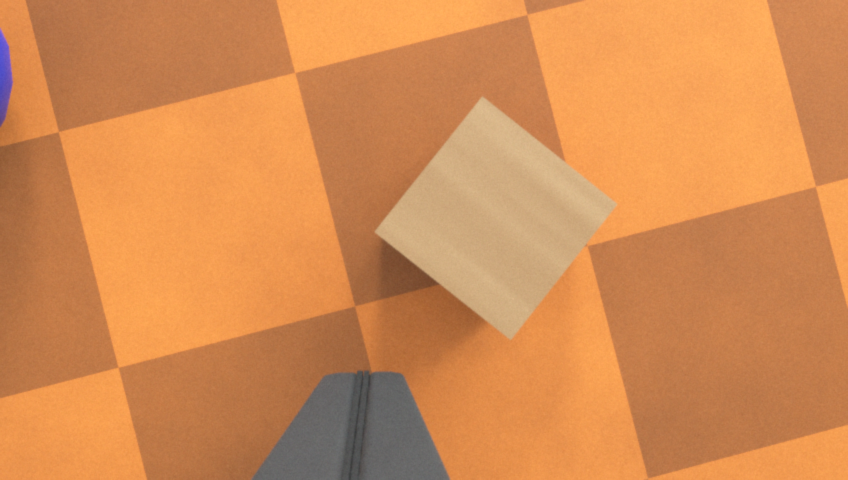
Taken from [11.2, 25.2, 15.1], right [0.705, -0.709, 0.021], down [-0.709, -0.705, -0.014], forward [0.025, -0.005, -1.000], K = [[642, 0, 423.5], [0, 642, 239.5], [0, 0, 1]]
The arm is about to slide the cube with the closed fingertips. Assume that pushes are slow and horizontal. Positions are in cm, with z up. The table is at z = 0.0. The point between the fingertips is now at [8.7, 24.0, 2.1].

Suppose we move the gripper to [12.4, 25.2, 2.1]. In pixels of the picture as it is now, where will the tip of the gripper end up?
[449, 209]

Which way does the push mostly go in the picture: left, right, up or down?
up

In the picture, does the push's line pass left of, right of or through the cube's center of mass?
Left of it

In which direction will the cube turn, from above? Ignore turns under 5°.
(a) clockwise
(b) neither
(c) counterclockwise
a

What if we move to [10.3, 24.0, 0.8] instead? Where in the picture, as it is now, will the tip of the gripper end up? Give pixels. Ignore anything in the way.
[419, 316]
